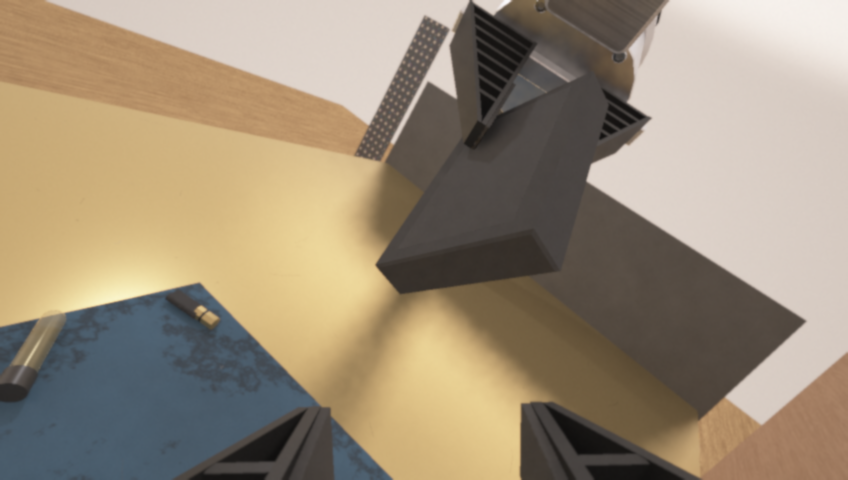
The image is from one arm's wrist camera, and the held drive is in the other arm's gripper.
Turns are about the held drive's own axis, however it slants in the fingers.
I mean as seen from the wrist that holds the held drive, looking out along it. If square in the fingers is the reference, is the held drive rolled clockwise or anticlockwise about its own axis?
Anticlockwise

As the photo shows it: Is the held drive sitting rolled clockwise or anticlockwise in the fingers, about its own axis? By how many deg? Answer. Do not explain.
Clockwise, 29°

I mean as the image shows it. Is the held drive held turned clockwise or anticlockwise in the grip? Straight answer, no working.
Clockwise
